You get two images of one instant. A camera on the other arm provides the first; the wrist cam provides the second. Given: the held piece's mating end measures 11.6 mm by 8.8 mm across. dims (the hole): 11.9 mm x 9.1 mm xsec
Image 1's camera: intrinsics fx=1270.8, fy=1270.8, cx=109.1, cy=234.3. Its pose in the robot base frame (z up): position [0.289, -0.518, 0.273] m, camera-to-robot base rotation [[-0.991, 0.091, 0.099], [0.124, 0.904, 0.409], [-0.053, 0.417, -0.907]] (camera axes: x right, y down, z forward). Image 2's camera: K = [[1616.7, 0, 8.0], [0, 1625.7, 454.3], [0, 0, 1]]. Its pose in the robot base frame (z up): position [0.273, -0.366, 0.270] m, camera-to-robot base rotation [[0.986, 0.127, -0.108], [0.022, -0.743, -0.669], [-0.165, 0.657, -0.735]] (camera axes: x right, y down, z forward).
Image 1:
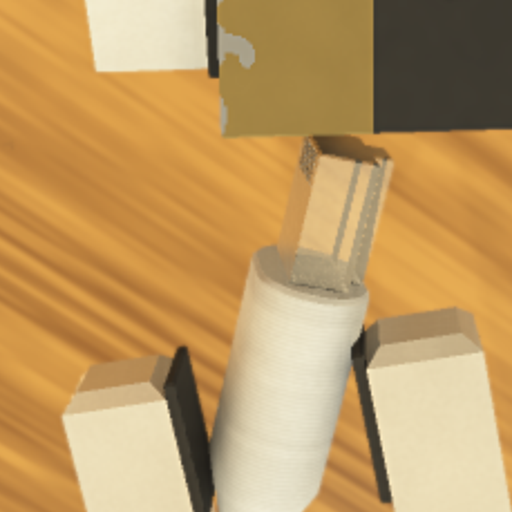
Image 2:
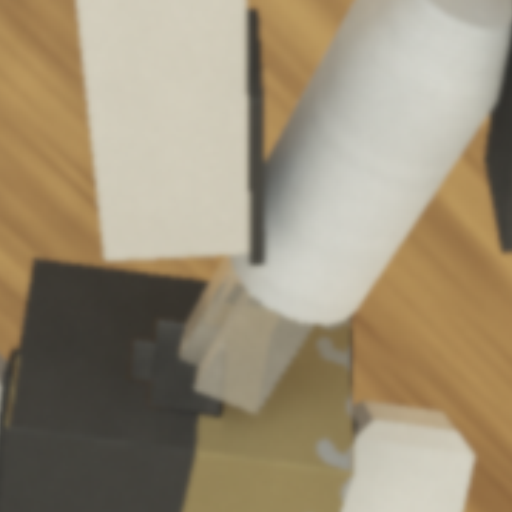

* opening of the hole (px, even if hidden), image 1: (378, 112)
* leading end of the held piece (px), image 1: (341, 145)
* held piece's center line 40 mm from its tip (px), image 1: (263, 462)
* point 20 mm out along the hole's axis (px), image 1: (378, 284)
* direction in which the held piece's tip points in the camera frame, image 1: [0.18, -0.93, -0.32]
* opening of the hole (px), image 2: (187, 366)
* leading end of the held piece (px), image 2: (232, 362)
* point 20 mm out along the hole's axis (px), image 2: (218, 220)
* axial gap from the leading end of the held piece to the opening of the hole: 3 mm
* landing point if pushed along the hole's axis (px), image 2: (227, 383)
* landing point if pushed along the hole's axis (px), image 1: (341, 117)

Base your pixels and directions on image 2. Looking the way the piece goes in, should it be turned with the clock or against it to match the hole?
Against it

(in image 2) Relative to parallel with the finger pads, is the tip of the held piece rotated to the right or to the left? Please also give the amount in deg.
left, 24°

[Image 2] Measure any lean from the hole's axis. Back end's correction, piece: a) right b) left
b

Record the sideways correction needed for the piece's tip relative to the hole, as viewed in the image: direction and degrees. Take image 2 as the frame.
Right, 13°

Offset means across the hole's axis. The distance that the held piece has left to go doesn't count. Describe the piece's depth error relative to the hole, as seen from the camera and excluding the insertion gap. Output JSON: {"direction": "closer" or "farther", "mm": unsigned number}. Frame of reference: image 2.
{"direction": "closer", "mm": 1}

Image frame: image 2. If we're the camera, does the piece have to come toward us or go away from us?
away from us

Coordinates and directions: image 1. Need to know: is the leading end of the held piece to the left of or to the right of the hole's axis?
left
